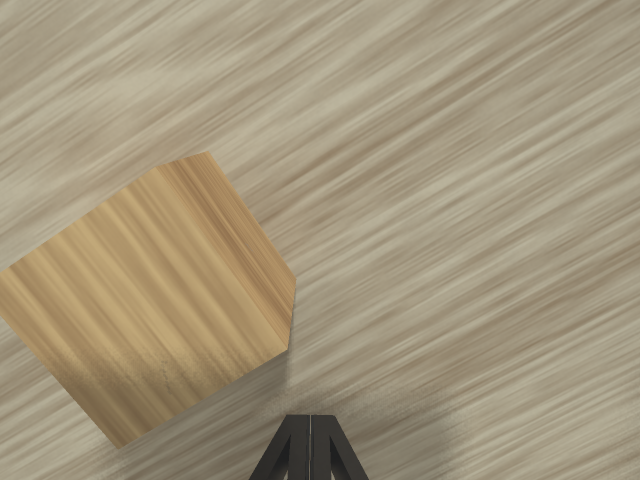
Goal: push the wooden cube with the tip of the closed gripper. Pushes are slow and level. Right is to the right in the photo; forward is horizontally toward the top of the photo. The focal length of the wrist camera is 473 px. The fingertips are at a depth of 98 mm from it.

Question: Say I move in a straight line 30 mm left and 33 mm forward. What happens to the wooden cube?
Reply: It slides, and turns clockwise by about 35° (seen from above).
